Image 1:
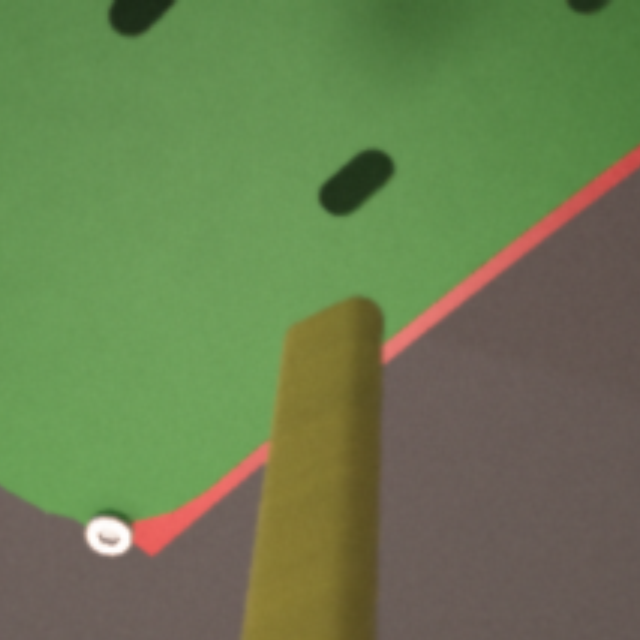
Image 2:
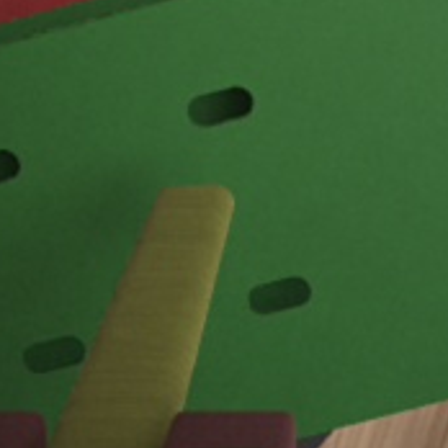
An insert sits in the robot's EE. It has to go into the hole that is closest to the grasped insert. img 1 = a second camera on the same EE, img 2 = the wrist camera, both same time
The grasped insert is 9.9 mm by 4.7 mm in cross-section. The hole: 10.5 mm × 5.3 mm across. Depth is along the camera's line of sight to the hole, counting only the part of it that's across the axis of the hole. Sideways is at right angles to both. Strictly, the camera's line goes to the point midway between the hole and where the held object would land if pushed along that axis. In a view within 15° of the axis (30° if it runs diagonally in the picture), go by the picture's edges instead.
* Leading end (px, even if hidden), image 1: (333, 327)
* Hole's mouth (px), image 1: (356, 183)
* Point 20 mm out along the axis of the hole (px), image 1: (351, 254)
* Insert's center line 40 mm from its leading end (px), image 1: (311, 603)
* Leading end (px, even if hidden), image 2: (194, 201)
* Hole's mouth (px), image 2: (220, 107)
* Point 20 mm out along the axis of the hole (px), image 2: (206, 145)
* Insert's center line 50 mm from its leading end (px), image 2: (128, 395)
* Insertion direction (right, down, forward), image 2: [-0.03, -0.23, 0.97]
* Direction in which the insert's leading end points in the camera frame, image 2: [-0.03, -0.23, 0.97]
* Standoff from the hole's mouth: 38.5 mm
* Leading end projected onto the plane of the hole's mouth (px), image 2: (223, 116)
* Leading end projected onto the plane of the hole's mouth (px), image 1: (346, 174)

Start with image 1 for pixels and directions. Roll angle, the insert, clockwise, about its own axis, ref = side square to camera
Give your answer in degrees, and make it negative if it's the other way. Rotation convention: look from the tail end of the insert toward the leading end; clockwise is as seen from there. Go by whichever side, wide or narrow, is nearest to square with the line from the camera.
-34.0

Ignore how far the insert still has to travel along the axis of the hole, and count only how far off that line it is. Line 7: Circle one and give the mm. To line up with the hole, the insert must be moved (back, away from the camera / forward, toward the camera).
Back, away from the camera, 1.0 mm

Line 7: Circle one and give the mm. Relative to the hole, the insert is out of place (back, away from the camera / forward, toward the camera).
Forward, toward the camera, 1.0 mm

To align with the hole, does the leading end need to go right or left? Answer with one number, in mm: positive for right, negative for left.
1.2

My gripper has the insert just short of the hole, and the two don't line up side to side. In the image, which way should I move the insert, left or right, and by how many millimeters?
Right, 1.2 mm

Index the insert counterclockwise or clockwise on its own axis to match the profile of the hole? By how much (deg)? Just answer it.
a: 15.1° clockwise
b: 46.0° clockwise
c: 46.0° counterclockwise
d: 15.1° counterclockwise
d

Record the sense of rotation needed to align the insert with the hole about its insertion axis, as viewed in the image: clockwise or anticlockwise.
anticlockwise
